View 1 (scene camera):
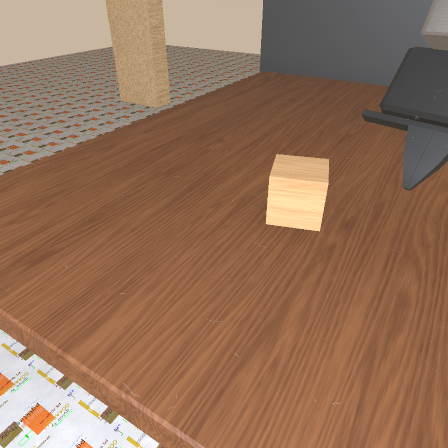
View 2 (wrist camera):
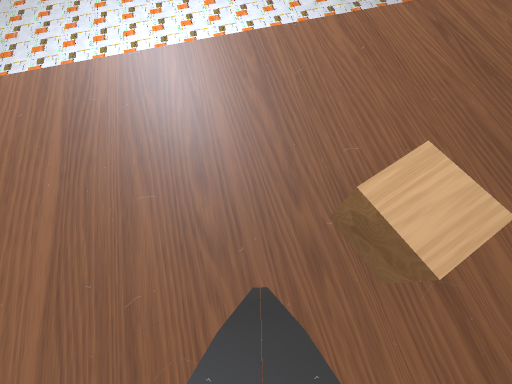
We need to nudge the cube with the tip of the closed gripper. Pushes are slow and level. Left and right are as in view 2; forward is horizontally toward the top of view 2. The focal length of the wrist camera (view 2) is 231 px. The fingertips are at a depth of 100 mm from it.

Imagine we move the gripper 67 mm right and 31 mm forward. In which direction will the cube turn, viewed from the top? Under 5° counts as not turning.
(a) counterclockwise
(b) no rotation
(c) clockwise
b

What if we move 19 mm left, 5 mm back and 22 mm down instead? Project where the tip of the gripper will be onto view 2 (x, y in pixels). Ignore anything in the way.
(224, 301)

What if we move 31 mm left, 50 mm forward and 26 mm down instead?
(210, 203)

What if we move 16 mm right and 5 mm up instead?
(298, 290)

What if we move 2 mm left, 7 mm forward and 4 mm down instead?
(256, 275)

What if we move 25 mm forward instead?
(259, 233)
